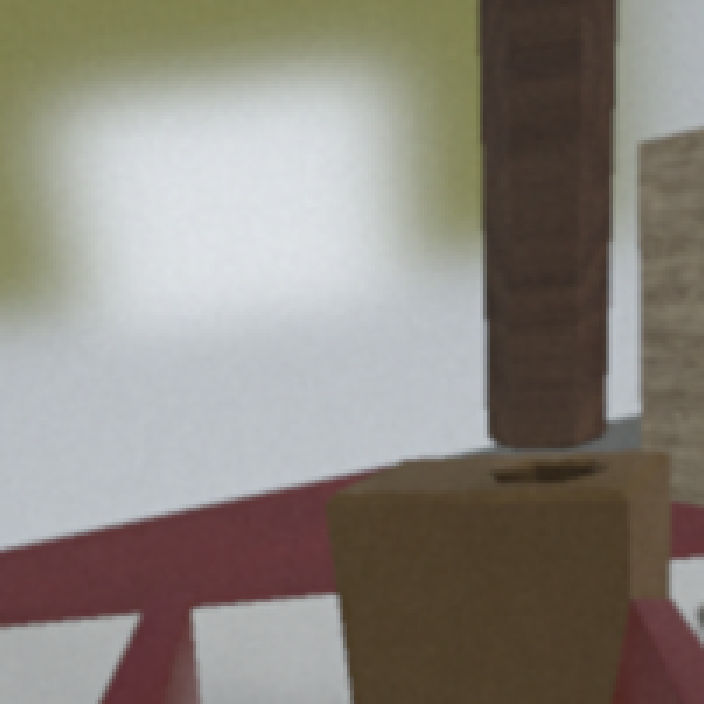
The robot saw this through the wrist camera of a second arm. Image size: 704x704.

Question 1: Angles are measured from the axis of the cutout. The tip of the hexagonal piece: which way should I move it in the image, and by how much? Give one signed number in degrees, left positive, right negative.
-2.8°
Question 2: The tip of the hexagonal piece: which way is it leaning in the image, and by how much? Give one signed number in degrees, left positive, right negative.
2.8°
